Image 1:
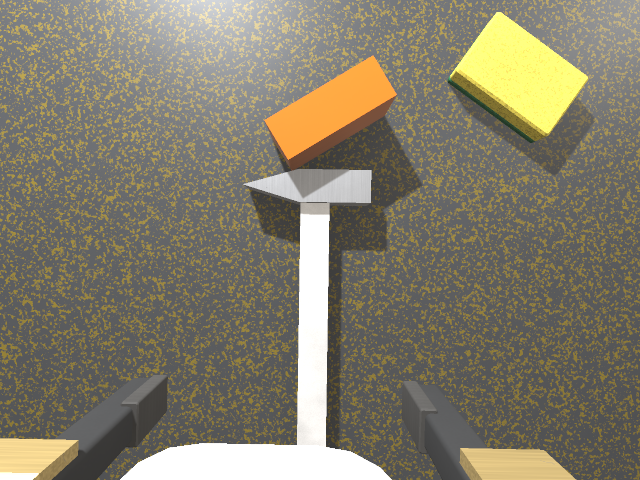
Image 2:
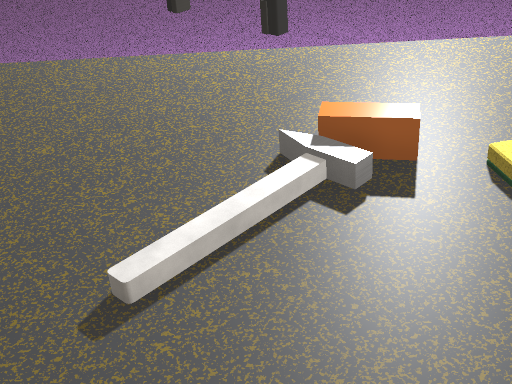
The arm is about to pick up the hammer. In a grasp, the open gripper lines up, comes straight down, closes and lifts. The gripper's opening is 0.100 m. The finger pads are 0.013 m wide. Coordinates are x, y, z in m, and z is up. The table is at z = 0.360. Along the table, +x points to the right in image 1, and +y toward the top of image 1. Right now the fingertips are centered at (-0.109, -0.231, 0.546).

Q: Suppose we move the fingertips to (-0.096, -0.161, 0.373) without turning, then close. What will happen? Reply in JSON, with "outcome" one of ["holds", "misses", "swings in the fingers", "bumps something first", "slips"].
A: {"outcome": "holds"}
